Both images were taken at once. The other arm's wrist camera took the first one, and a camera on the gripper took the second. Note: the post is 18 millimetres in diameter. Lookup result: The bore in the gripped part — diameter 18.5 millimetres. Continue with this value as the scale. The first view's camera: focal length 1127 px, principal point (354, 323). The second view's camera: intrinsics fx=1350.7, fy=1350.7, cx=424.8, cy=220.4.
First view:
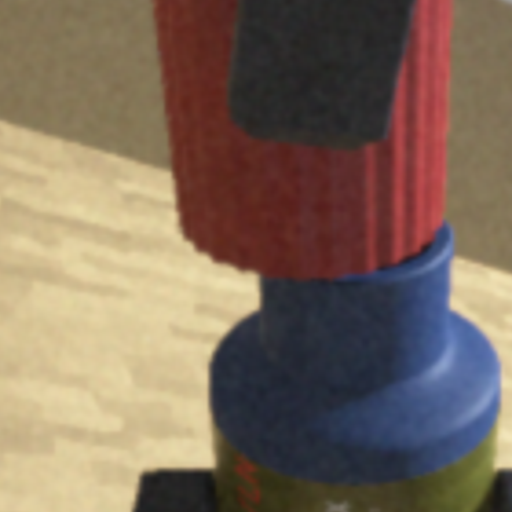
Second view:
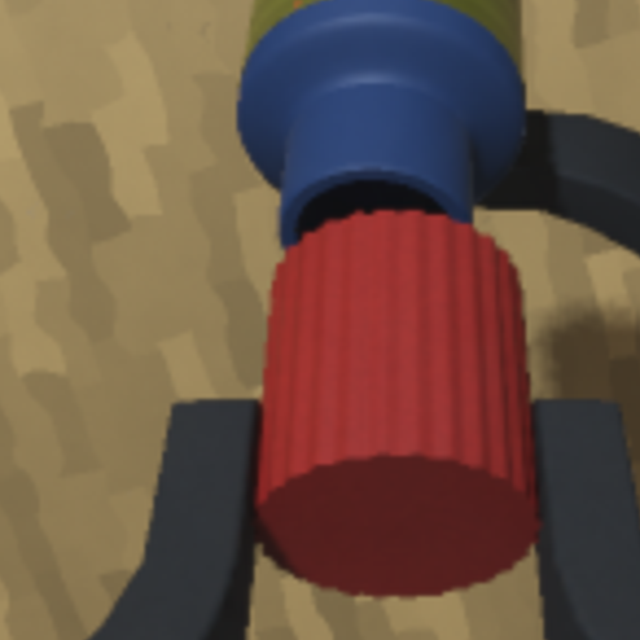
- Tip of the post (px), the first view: (354, 232)
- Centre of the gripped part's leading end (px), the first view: (311, 210)
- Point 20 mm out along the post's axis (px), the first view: (354, 13)
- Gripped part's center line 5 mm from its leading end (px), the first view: (309, 157)
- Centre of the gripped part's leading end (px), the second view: (396, 294)
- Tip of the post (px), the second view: (375, 236)
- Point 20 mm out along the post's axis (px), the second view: (364, 417)
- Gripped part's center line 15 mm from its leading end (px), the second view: (396, 432)
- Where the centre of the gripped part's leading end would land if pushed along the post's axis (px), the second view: (398, 265)
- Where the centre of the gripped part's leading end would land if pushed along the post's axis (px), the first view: (311, 245)
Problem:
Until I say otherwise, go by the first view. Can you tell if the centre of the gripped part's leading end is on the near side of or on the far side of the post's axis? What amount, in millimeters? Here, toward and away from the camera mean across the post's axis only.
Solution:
Near side, 2 mm
